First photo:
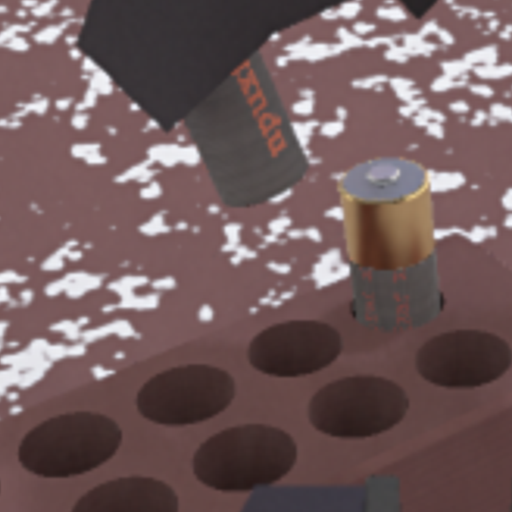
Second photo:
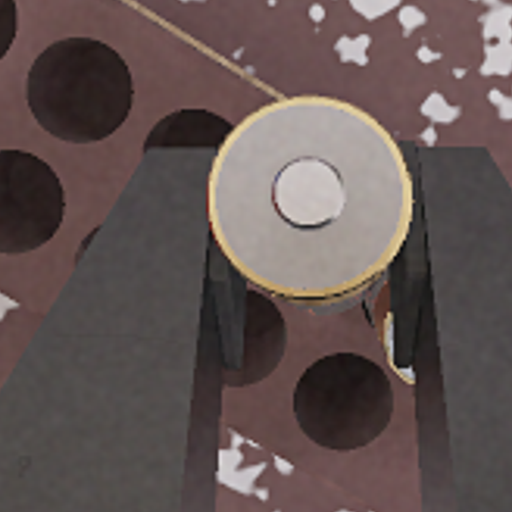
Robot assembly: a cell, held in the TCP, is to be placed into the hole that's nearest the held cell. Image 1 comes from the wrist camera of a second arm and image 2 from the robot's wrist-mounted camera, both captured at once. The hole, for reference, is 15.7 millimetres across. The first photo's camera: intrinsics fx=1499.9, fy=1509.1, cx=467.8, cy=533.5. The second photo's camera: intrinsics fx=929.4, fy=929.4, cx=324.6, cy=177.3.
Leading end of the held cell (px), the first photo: [265, 182]

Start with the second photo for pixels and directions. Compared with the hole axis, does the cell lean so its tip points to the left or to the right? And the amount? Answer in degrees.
Right, 4°

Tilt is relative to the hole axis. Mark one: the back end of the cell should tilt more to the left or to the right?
right
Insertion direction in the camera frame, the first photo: [0.06, 0.74, 0.67]
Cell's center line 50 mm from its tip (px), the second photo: [308, 195]
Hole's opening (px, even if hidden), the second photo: [304, 229]

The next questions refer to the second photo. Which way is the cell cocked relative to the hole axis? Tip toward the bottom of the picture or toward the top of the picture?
Down
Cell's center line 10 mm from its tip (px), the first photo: [237, 123]
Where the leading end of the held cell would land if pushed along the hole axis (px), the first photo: [292, 341]
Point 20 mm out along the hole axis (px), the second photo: [308, 253]
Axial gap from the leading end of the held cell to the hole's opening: 28.7 mm

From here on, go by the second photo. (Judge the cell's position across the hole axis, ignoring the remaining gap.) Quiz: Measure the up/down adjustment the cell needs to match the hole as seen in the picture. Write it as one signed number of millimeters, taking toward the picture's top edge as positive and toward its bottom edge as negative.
-1.3 mm
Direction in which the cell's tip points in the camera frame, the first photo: [0.33, 0.73, 0.60]
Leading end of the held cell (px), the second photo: [323, 255]

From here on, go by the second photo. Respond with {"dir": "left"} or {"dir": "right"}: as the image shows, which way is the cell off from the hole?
{"dir": "right"}
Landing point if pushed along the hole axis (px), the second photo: [313, 221]
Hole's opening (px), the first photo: [295, 347]

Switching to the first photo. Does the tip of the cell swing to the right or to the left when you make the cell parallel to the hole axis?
Left
